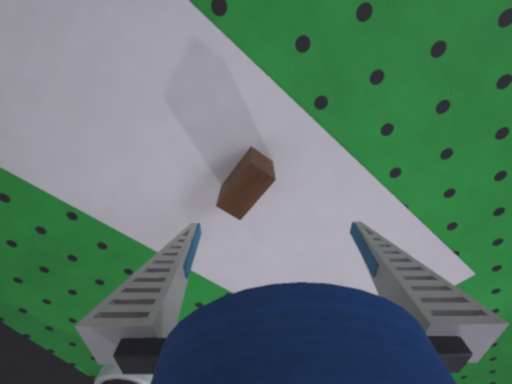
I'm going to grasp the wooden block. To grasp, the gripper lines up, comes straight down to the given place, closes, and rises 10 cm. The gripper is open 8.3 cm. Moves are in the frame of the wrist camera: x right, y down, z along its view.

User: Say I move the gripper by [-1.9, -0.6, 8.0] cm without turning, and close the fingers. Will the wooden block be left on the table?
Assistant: Yes
